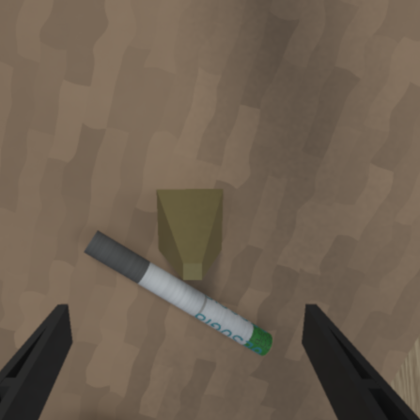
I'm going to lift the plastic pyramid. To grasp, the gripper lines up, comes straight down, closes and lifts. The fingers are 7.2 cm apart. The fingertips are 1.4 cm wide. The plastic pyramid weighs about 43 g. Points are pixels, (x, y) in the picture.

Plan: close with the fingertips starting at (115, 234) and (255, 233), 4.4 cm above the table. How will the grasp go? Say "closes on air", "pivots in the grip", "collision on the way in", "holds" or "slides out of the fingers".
holds
